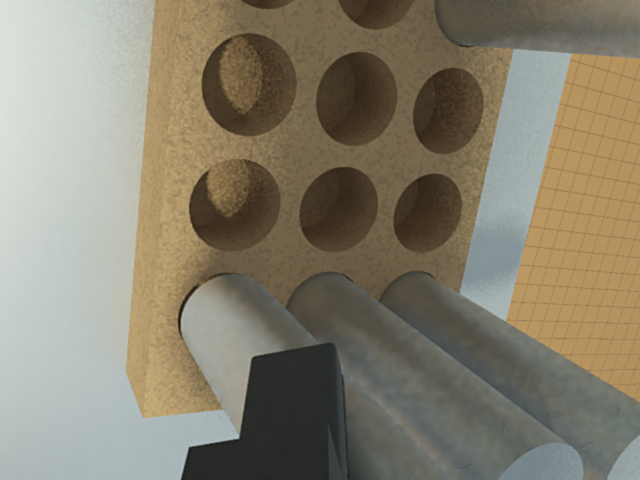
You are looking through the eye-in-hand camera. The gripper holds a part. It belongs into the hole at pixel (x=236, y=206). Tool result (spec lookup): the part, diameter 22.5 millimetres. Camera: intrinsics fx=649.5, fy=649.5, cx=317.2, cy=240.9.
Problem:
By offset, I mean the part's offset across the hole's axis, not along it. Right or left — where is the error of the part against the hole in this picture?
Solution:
Left

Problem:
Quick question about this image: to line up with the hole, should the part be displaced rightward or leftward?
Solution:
It should be displaced rightward.

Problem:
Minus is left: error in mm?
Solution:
-7 mm

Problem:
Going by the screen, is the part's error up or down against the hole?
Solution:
The error is down on the screen.
